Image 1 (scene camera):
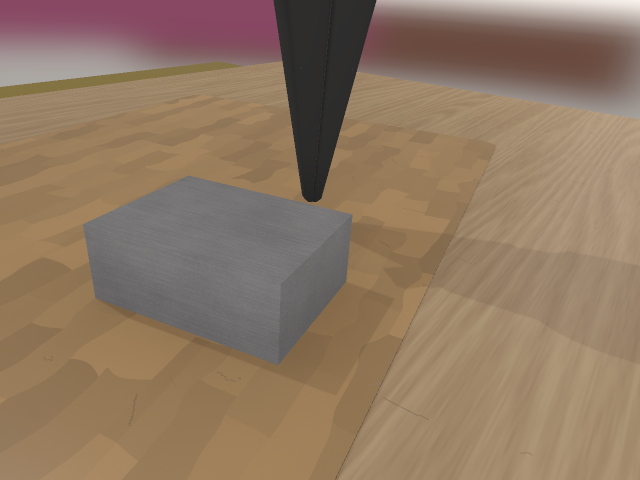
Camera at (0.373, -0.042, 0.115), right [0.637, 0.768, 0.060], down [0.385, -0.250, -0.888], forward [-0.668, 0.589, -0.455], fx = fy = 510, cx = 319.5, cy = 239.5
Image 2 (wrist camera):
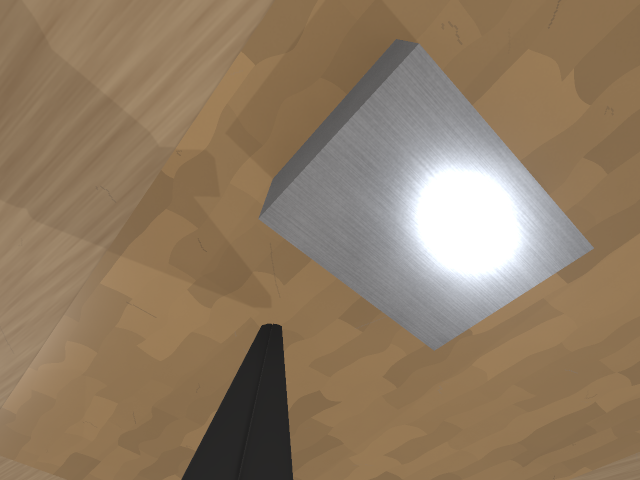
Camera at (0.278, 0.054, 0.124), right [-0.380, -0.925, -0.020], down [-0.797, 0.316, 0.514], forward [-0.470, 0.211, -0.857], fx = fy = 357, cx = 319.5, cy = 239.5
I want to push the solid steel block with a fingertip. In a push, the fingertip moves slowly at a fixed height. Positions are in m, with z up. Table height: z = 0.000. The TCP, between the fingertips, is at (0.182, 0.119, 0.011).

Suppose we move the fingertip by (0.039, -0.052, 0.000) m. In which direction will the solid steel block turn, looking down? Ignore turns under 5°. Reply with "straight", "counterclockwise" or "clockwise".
clockwise

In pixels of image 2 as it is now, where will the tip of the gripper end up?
(354, 214)

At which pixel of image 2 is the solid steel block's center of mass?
(417, 210)

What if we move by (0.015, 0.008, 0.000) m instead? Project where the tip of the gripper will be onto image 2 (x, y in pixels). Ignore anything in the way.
(239, 309)

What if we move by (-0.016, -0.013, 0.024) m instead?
(311, 392)
